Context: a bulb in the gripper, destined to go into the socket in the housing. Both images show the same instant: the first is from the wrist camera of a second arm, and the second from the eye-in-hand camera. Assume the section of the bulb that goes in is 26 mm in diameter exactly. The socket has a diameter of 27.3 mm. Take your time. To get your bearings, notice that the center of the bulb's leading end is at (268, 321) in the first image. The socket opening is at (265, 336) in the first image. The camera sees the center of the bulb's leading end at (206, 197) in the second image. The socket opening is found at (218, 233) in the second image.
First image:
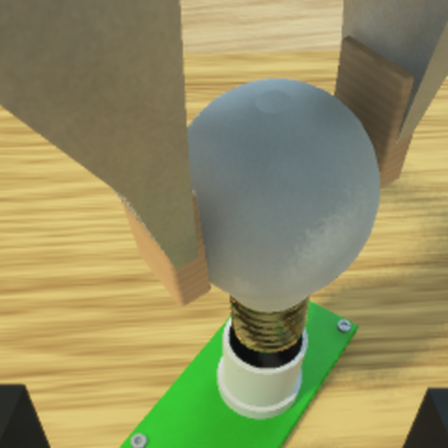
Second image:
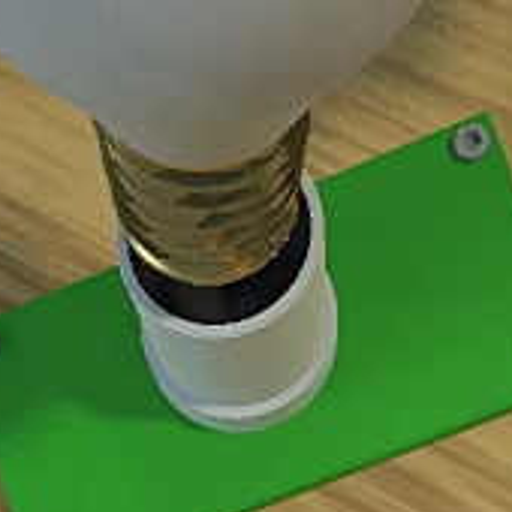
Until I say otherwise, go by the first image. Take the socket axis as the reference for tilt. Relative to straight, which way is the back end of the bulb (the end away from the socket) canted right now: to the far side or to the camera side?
Camera side
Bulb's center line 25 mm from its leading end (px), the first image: (269, 278)
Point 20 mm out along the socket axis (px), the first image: (270, 302)
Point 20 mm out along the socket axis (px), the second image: (197, 141)
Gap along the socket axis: 0.88 cm
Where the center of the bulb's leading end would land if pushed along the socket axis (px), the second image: (215, 234)
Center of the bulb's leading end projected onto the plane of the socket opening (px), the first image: (266, 335)
